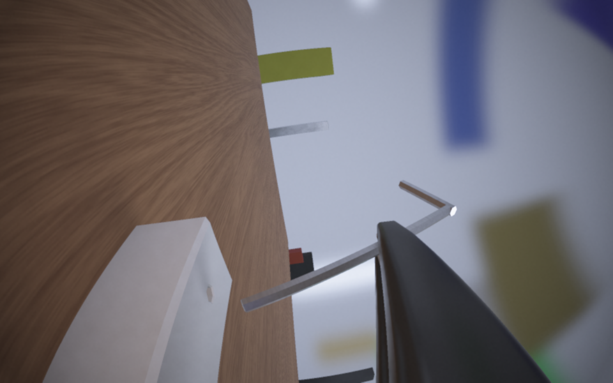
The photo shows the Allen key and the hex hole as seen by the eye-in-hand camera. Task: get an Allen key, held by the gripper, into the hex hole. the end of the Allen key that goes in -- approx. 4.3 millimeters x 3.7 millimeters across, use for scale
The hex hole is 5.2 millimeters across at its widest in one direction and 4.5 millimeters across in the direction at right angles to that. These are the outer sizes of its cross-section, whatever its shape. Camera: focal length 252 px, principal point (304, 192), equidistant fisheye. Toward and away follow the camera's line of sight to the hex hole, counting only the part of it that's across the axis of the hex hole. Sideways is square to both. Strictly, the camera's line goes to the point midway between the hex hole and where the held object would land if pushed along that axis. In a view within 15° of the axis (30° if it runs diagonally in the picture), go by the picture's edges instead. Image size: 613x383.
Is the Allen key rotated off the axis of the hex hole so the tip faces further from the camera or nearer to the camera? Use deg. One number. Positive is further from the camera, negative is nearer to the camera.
-11

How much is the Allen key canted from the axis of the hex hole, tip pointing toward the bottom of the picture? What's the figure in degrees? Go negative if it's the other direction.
+15

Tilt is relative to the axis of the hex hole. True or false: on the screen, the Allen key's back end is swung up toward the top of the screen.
True

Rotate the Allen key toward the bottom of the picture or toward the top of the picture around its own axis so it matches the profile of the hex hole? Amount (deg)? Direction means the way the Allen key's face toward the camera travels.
Hard to tell from this view: probably between 24° up and 7° down. A closer look or another angle would help.

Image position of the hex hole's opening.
(210, 294)

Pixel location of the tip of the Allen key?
(243, 306)

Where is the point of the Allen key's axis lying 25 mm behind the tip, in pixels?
(323, 274)

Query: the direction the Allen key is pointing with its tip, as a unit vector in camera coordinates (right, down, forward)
[-0.90, 0.30, -0.30]

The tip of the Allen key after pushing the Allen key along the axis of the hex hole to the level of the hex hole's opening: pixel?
(213, 308)

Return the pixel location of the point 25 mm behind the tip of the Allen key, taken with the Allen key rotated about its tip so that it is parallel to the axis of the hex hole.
(332, 295)

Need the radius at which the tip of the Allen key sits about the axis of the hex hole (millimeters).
4.3
